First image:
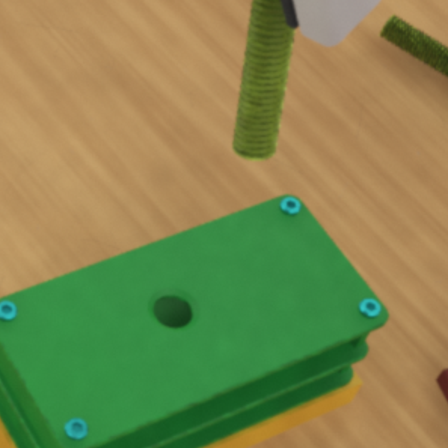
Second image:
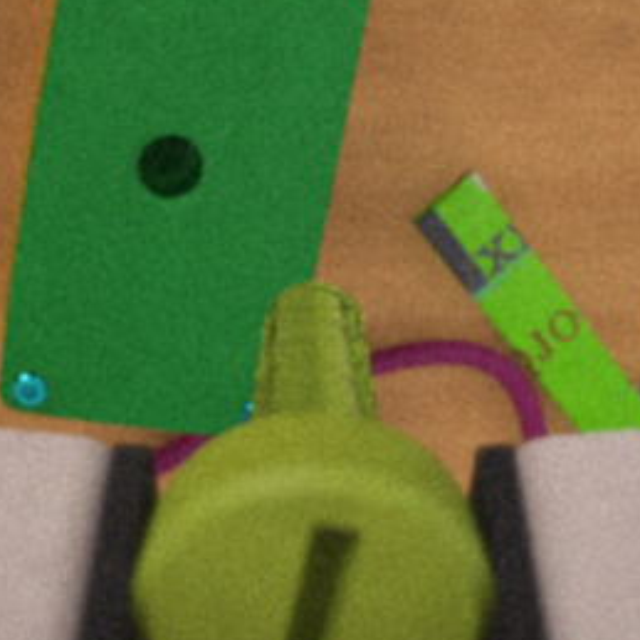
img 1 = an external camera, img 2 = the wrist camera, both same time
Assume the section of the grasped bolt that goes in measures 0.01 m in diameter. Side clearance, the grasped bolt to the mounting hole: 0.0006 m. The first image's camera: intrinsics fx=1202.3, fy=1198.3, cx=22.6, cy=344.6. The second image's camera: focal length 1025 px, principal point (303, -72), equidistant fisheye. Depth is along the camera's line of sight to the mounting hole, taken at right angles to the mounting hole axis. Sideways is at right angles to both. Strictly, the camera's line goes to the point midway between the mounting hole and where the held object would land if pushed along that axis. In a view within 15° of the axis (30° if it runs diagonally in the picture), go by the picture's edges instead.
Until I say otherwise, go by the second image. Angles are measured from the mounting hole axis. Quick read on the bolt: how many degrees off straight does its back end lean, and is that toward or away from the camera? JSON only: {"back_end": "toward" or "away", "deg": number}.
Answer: {"back_end": "toward", "deg": 10}
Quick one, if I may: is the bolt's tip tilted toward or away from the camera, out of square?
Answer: Away
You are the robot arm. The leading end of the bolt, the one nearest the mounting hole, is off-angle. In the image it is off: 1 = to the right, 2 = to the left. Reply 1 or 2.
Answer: 1
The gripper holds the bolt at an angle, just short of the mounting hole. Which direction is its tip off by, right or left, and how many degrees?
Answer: Right, 10 degrees
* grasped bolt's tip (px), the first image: (253, 149)
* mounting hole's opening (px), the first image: (173, 309)
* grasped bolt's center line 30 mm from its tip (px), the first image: (271, 28)
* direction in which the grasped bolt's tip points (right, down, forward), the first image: [0.01, 0.73, 0.68]
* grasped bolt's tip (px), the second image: (314, 325)
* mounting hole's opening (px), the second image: (171, 168)
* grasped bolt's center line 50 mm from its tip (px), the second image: (313, 595)
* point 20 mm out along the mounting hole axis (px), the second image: (185, 200)
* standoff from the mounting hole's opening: 70.7 mm
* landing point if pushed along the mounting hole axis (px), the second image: (210, 167)
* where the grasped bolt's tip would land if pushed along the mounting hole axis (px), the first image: (189, 325)
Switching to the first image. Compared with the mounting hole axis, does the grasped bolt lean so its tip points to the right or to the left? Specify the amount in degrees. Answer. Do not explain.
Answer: right, 10°
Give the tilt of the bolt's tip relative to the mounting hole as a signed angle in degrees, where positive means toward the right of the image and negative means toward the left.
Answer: +10°
